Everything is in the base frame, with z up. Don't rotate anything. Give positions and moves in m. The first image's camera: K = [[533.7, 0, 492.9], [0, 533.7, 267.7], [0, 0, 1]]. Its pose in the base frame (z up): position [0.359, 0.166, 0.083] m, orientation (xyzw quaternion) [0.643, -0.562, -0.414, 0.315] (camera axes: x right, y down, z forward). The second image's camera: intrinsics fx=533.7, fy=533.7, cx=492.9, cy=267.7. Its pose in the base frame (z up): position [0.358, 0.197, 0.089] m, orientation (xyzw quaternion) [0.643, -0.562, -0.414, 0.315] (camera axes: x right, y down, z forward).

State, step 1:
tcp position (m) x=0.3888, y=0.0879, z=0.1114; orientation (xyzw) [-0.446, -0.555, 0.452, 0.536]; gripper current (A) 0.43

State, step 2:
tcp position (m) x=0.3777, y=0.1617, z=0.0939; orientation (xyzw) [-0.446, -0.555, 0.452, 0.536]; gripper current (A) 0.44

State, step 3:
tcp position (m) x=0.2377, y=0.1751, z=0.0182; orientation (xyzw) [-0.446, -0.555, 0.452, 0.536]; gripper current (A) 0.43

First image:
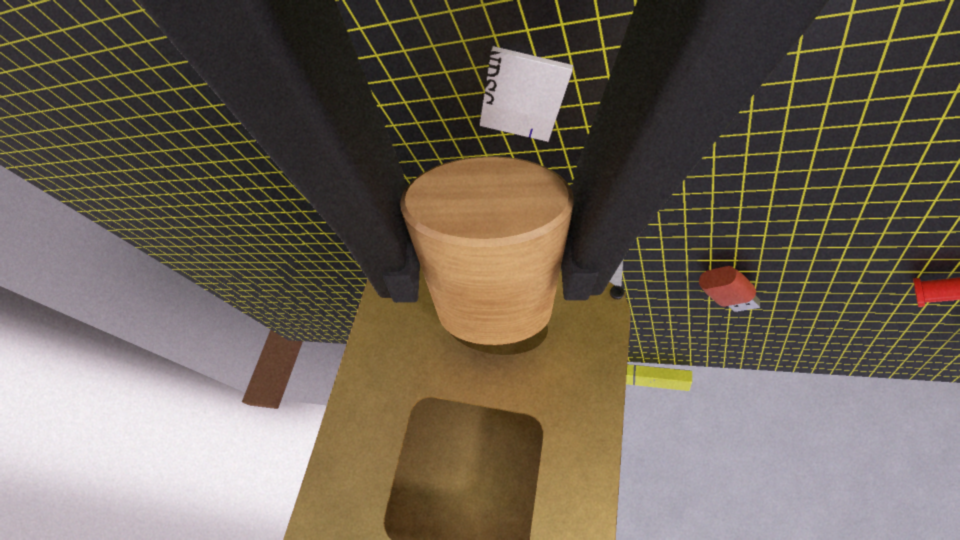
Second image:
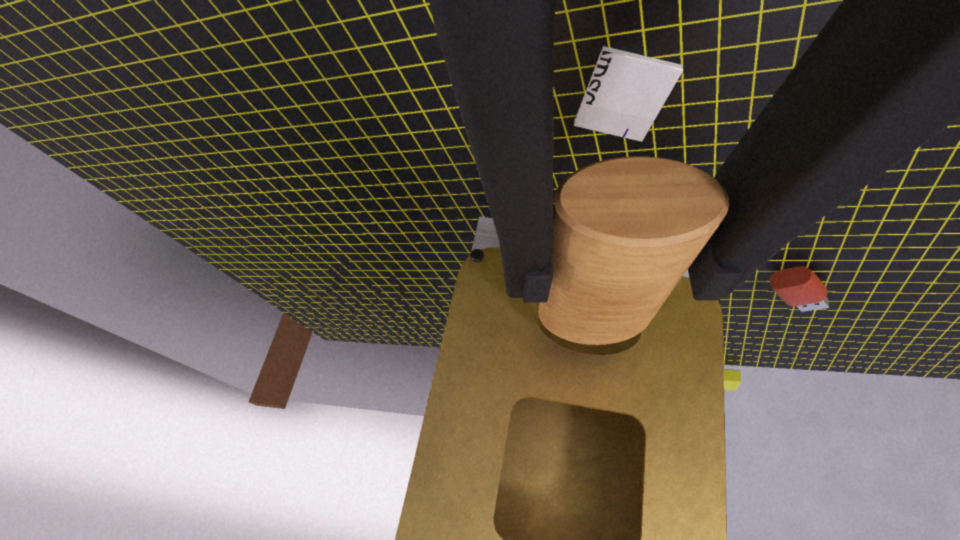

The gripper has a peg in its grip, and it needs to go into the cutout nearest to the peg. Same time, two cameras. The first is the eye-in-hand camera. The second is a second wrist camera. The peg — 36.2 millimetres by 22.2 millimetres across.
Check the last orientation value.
[-0.446, -0.555, 0.452, 0.536]
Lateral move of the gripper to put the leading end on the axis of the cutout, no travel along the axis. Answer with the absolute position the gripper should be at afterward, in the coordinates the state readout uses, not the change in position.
x=0.2377, y=0.1751, z=0.0165
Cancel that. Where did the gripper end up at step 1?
x=0.3888, y=0.0879, z=0.1114
